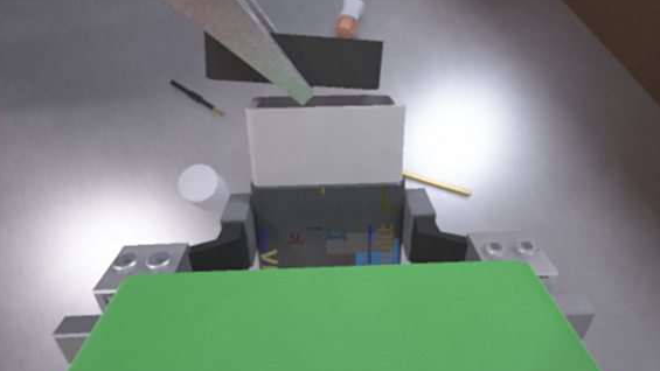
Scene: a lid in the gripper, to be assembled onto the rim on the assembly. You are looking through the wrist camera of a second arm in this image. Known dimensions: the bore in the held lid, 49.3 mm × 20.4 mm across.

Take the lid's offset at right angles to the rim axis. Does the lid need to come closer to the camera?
Yes.
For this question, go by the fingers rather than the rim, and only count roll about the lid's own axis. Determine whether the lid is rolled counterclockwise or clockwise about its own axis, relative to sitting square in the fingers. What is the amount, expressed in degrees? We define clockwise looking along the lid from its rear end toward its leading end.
0.0°
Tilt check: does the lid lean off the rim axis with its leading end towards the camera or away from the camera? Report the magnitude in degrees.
3.4° towards
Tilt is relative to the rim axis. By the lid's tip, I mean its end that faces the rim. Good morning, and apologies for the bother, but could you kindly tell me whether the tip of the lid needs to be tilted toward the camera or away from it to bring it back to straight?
Away
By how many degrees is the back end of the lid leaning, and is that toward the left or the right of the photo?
4.8°, toward the right.
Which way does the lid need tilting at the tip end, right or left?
Right
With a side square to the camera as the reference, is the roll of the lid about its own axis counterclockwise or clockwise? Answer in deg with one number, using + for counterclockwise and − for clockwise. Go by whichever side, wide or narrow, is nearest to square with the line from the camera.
-3.8
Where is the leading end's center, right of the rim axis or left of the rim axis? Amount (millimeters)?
10 mm left
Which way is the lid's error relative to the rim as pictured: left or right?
Left
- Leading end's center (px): (295, 81)
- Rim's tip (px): (326, 101)
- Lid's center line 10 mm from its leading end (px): (296, 49)
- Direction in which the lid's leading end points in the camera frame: [-0.07, 0.95, 0.31]
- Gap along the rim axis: 5 mm
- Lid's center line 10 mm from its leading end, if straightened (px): (293, 49)
